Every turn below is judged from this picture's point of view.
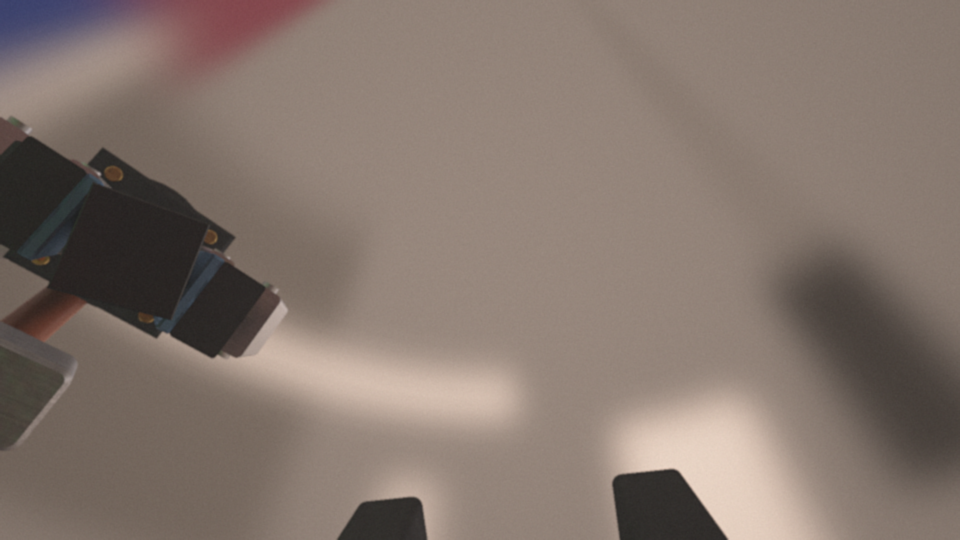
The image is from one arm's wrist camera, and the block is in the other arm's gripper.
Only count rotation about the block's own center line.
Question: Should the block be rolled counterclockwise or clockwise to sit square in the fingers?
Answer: Clockwise
